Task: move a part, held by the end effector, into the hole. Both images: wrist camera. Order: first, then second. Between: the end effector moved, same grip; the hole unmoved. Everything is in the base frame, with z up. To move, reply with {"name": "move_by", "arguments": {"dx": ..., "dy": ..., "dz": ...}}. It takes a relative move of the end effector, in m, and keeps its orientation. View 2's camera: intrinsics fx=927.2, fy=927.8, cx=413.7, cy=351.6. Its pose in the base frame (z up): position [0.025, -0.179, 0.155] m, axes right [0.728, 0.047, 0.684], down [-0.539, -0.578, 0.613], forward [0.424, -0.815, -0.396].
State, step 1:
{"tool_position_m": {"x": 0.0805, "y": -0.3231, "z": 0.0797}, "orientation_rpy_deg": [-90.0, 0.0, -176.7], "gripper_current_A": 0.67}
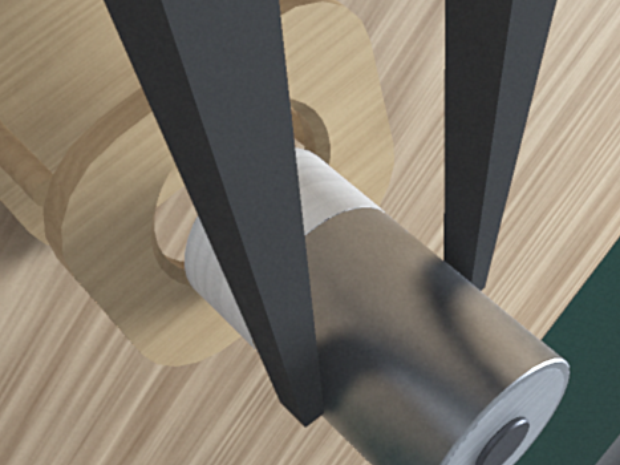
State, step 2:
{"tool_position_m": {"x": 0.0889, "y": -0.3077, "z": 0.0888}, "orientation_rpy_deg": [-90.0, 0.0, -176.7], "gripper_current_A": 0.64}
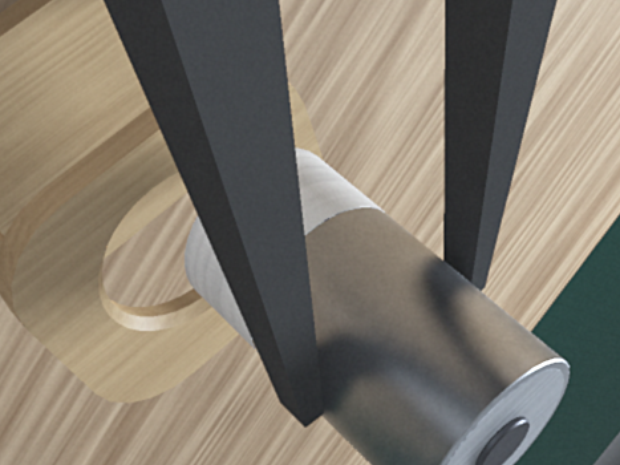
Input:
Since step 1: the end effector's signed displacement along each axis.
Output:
{"x": 0.0084, "y": 0.0154, "z": 0.0091}

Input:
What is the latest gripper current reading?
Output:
0.64 A
